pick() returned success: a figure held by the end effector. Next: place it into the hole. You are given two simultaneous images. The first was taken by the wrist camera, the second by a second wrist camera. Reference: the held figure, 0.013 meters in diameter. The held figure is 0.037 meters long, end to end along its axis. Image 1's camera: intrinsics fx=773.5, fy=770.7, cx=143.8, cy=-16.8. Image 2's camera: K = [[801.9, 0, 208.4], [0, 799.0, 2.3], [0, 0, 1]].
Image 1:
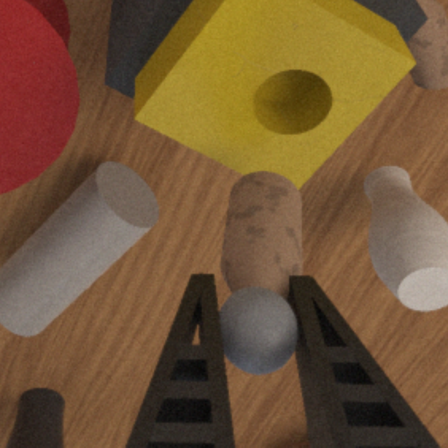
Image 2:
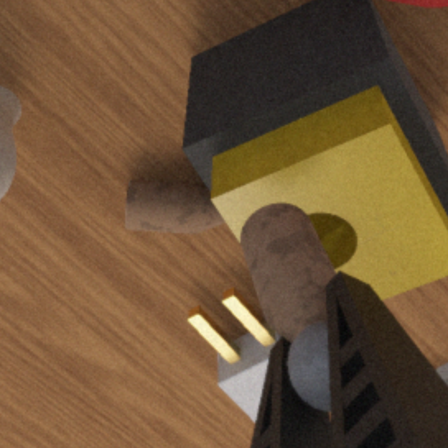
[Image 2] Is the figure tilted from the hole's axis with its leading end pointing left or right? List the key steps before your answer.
Leading end at (275, 233)
20 mm back along its center line: (307, 309)
If it were straight, that would be at (281, 321)
The difference has a component of 26.4 px right
At about 6.56 px/mm, that's 26.4 / 6.56 = 4.0 mm
Its rear end leans asin(4.0 / 20) = 12° that way, so its leading end points left
=> left
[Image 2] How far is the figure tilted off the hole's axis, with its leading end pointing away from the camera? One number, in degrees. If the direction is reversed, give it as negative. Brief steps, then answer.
If it were straight, the figure would be seen about 41° from end-on
It's seen about 37° from end-on
Its rear end leans 41 - 37 = 4° toward the camera, so its leading end points away from the camera
=> 4
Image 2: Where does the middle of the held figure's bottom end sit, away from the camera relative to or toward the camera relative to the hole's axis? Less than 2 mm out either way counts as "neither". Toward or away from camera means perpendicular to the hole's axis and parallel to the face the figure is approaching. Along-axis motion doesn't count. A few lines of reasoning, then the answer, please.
Image 2: leading end at (275, 233), hole at (319, 243)
Image 1: leading end at (265, 200), hole at (292, 103)
Let g be the gap along the axis, d the offset away from image 2's camera, and s the offset to the right in image 2
s ≈ -7.8 mm
In image 2 it looks -2.5 mm out along the axis: 0.66 g + 0.75 d + 0.03 s = -2.5
In image 1 it looks -9.4 mm across the axis (right is positive): 0.94 d - 0.33 s = -9.4
Solving: g = 11.0 mm, d = -12.7 mm
=> toward
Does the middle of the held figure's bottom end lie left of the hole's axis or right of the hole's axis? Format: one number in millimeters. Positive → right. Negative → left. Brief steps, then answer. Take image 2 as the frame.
Leading end at (275, 233), hole at (319, 243)
Gap along the axis ≈ 10.8 mm
Pushed straight in, it lands at (272, 194)
Its miss has a component of 40.9 px left
Scale that way ≈ 5.26 px/mm
Offset = 40.9 / 5.26 = 7.8 mm
=> -7.8
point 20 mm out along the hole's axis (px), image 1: (312, 175)
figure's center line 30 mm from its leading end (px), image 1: (257, 322)
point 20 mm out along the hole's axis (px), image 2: (330, 323)
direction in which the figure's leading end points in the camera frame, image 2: [-0.16, -0.32, 0.93]
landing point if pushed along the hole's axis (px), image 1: (258, 161)
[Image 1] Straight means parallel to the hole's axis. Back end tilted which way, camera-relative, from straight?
Toward the camera.
